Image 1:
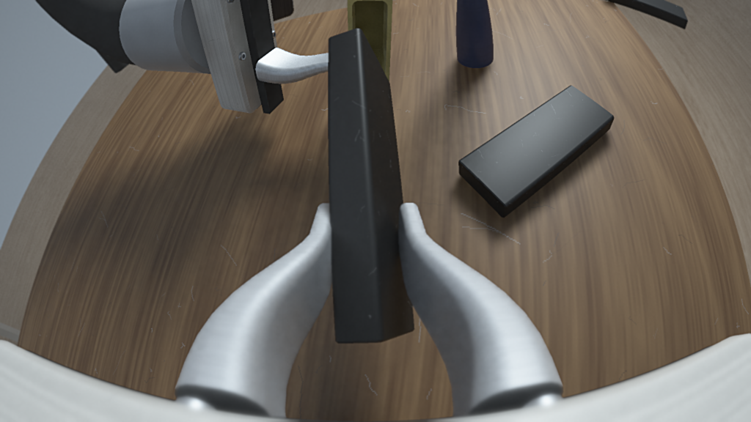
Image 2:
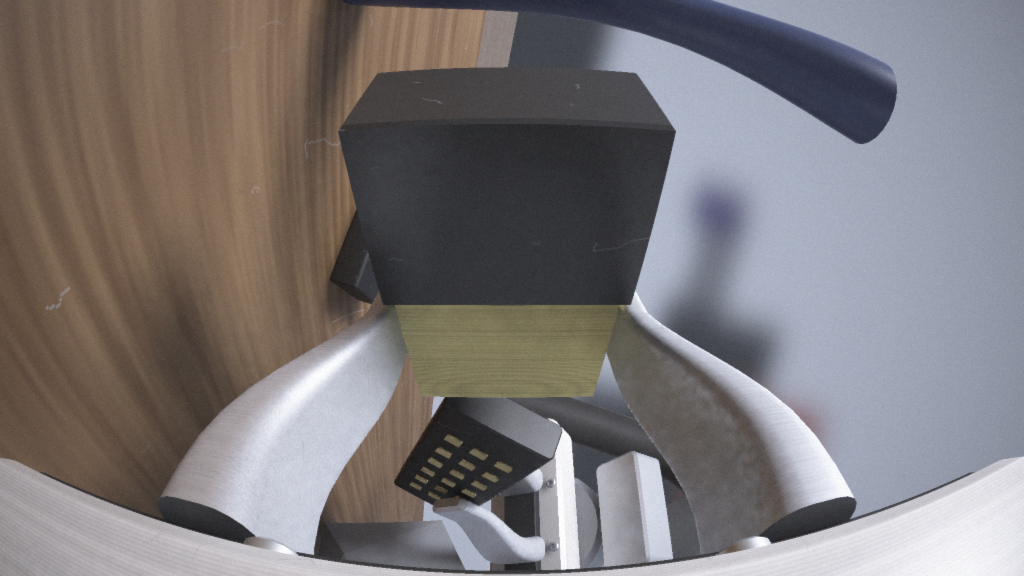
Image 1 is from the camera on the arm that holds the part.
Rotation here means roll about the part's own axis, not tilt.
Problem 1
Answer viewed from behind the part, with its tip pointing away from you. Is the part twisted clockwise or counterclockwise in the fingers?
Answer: counterclockwise
